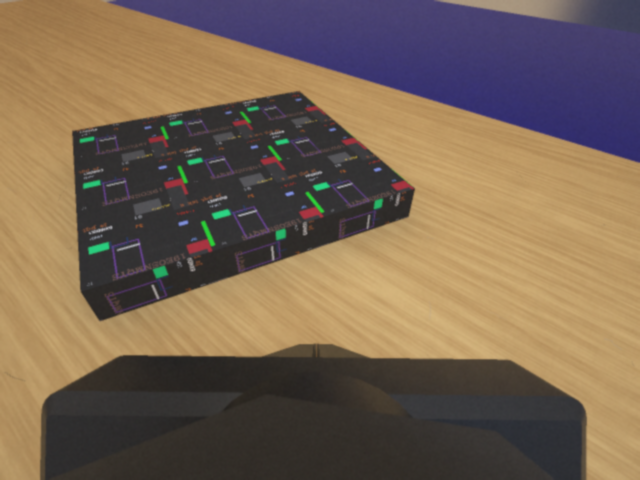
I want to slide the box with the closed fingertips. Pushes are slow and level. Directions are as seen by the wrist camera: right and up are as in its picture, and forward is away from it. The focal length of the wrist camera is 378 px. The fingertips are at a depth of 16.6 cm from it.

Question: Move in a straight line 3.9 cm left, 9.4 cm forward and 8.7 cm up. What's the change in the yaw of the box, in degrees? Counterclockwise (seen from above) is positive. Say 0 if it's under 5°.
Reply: 6

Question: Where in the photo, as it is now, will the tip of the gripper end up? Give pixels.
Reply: (260, 185)

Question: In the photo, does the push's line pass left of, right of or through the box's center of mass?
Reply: Right of it
